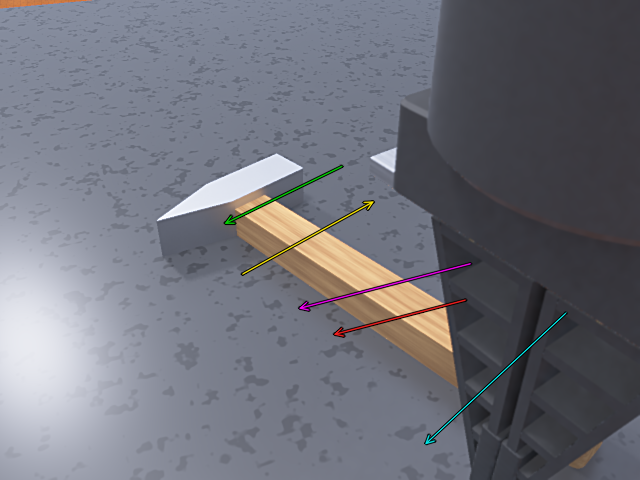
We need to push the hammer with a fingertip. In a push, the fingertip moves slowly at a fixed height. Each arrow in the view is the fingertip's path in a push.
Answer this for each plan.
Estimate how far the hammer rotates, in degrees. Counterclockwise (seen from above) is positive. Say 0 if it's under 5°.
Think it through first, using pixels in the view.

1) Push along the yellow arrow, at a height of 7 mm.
Center of mass: (258, 211)
Path: (242, 274) to (372, 202)
Looking along the push, its line passes 30 mm right of the center of mass.
Pushing on the right turns it counterclockwise.
Answer: 66
